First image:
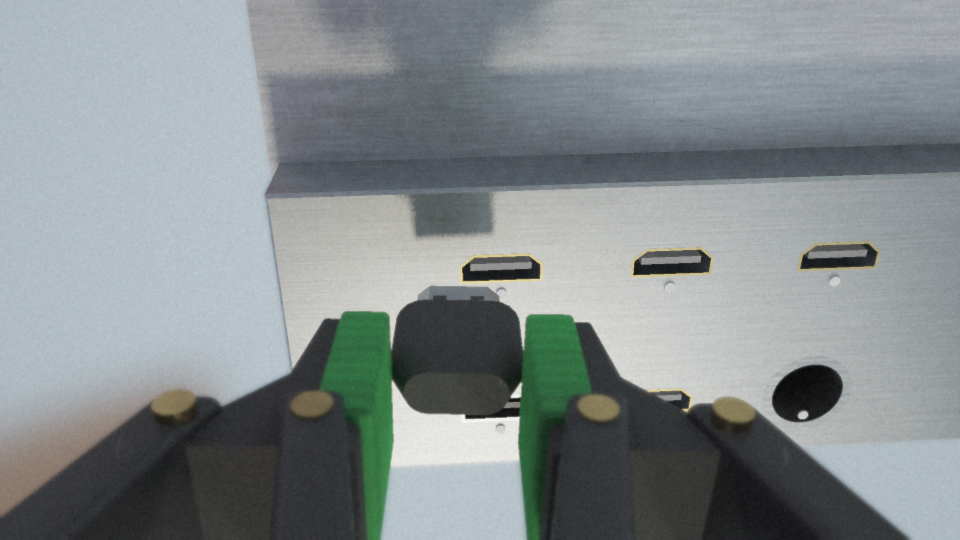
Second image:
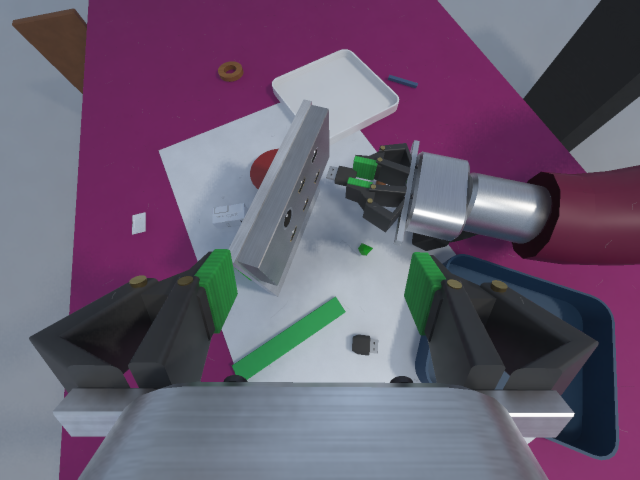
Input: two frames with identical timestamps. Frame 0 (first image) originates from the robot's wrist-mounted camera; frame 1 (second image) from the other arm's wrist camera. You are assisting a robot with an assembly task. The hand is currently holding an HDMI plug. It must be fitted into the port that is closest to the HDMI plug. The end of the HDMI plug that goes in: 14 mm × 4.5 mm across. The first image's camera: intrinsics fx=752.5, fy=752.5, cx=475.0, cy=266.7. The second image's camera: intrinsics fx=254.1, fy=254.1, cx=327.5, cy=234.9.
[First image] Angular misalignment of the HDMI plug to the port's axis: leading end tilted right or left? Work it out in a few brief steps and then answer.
Leading end at (458, 296)
20 mm back along its center line: (457, 363)
If it were straight, that would be at (464, 363)
The difference has a component of 6.7 px left
At about 6.75 px/mm, that's 6.7 / 6.75 = 1.0 mm
Its back end leans asin(1.0 / 20) = 3° that way, so its leading end points right
Final answer: right

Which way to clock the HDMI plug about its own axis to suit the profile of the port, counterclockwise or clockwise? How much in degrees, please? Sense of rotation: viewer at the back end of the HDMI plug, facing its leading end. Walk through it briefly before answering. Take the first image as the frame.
Across its leading end, its midline runs from (417, 296) to (499, 297)
Matched to the port, that would run from (417, 297) to (499, 296)
So it's rolled about 2° clockwise
Final answer: counterclockwise, 2°

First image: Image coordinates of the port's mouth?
(501, 268)

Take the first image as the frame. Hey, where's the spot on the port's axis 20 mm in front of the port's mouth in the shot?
(512, 326)

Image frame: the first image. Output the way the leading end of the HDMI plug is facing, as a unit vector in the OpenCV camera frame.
[-0.01, -0.46, 0.89]

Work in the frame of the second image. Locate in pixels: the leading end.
(328, 172)

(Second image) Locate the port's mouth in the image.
(316, 177)

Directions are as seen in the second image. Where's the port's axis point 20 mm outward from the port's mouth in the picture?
(336, 182)

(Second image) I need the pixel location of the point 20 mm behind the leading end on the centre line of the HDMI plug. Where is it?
(347, 177)

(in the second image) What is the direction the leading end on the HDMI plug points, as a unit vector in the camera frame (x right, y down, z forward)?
[-0.96, -0.24, 0.12]

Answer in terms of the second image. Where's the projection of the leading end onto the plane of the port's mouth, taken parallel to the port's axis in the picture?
(319, 170)

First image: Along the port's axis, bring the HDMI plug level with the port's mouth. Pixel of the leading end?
(456, 273)

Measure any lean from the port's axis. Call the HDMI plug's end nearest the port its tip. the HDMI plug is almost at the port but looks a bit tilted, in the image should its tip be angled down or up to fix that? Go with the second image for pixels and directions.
its tip should be angled up.
